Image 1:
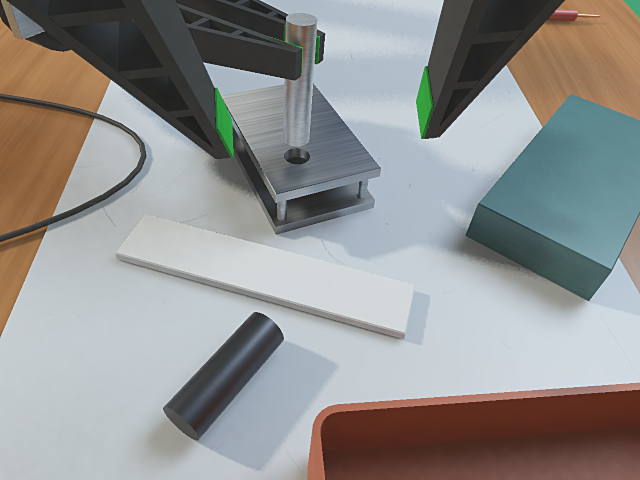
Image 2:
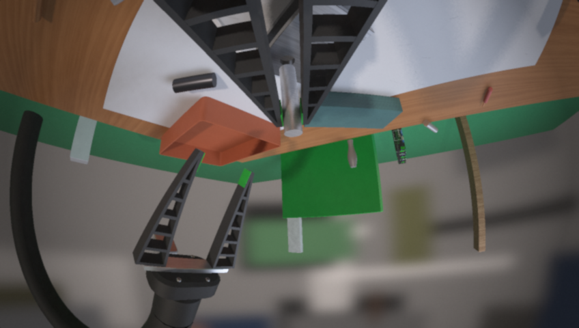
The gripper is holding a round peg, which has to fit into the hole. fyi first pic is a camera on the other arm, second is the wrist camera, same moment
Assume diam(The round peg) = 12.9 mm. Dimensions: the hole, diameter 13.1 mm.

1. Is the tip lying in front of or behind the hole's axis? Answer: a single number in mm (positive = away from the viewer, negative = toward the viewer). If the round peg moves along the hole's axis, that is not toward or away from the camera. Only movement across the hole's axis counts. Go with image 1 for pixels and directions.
0.0
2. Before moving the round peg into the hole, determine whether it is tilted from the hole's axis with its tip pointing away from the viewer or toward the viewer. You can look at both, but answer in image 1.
Toward
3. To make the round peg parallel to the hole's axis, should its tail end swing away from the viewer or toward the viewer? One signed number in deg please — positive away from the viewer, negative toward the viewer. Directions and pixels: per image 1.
-2
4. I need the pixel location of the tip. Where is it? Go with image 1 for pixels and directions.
[296, 138]
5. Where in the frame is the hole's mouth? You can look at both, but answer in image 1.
[297, 156]
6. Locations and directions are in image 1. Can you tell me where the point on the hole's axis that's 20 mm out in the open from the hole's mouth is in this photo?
[298, 122]
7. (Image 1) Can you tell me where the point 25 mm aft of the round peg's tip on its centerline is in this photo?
[298, 92]
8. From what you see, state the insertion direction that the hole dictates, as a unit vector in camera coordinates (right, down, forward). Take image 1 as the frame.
[-0.06, 0.67, 0.74]
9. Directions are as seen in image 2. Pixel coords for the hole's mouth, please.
[287, 60]
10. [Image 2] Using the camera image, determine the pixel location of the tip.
[287, 69]
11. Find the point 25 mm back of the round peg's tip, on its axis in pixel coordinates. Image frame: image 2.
[289, 94]
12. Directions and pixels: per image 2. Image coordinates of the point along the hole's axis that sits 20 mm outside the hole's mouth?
[288, 78]
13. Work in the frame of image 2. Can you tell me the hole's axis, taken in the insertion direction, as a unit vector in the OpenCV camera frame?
[-0.04, -0.97, 0.24]
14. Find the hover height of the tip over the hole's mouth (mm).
10.5
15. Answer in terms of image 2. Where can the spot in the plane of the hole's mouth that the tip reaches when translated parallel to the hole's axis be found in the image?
[286, 60]
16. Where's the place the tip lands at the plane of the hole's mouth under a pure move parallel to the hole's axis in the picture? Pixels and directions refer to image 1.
[295, 156]
